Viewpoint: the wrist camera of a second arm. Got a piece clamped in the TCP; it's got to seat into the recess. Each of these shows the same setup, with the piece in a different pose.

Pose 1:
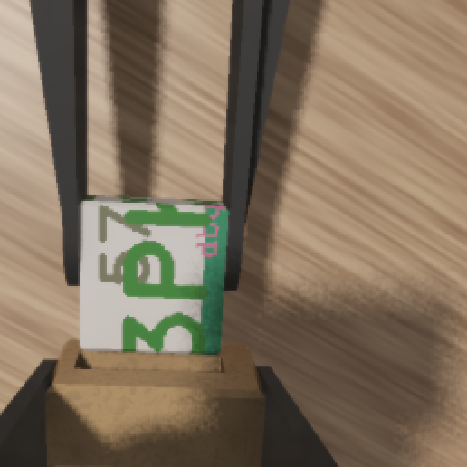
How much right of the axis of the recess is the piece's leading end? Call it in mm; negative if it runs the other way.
0.0
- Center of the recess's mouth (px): (150, 361)

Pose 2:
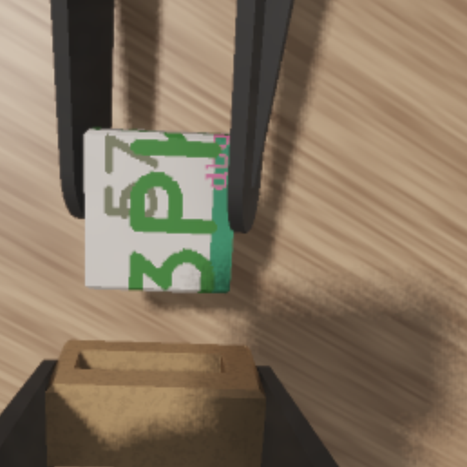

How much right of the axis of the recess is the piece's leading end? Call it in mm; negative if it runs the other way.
1.1
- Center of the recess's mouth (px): (150, 361)

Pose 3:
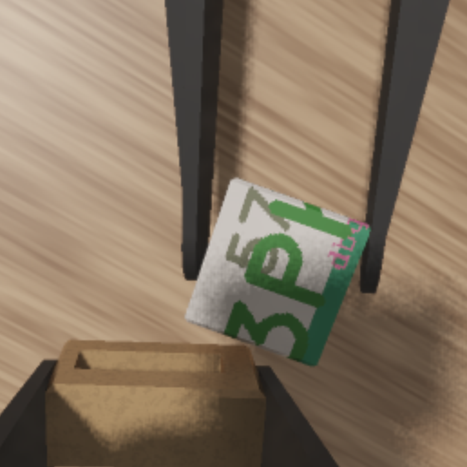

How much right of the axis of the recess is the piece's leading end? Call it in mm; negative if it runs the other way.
19.6
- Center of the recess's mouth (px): (150, 361)

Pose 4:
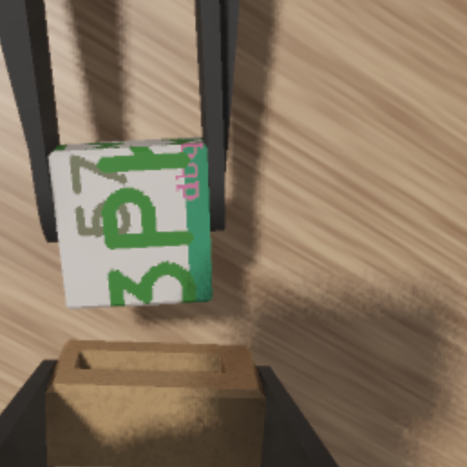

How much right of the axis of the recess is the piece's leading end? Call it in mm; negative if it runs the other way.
-2.2
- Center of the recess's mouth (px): (150, 361)
